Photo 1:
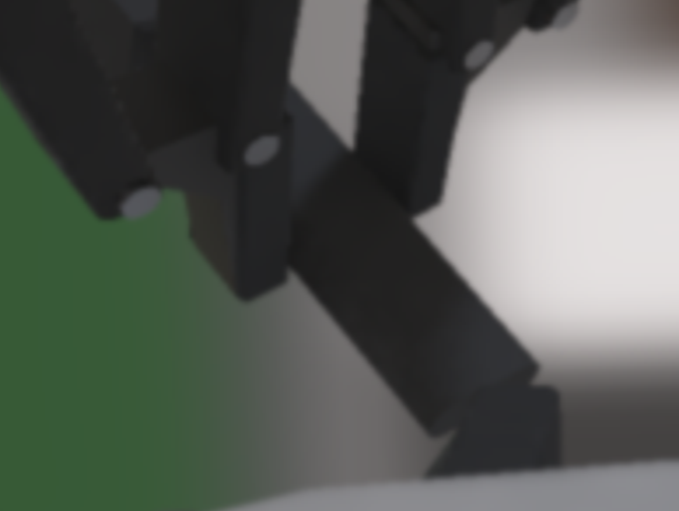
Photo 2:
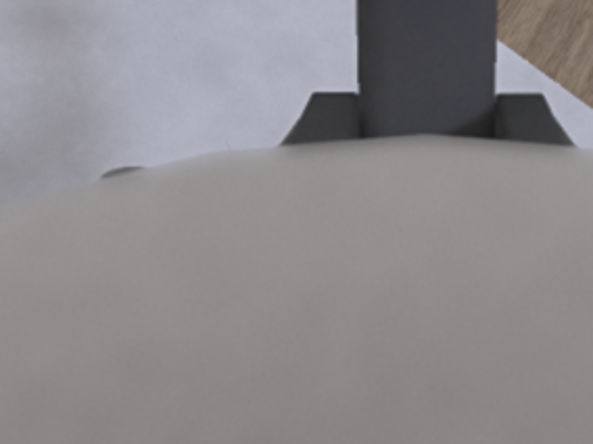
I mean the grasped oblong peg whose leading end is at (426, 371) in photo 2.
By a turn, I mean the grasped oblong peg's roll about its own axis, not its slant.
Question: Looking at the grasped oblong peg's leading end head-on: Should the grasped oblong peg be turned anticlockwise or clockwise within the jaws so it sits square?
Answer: anticlockwise
